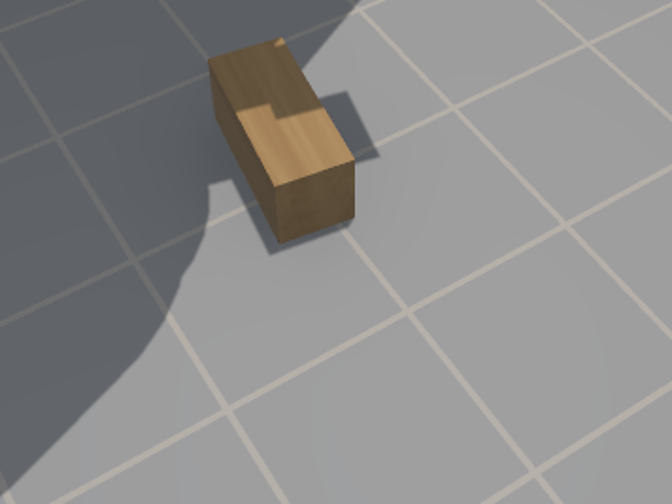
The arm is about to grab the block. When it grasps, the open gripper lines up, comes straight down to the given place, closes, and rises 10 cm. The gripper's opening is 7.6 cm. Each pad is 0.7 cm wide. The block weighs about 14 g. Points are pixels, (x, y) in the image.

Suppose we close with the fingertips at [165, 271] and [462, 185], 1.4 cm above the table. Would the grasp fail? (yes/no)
yes
